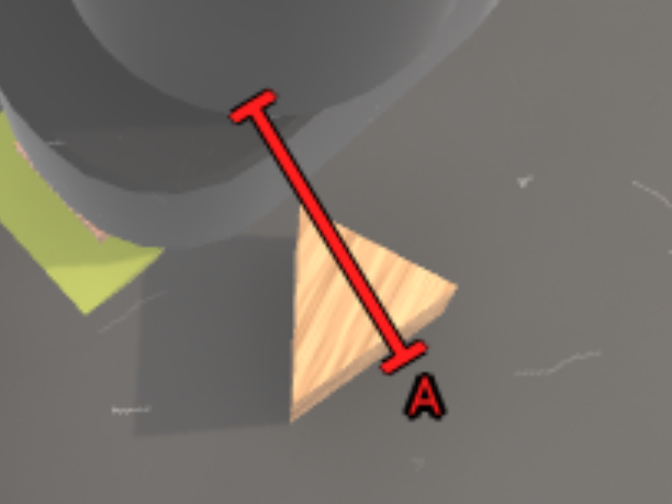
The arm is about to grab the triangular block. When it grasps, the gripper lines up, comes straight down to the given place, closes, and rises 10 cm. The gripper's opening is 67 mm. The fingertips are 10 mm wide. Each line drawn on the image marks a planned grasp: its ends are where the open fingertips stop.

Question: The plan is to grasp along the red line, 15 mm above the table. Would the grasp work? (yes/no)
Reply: yes
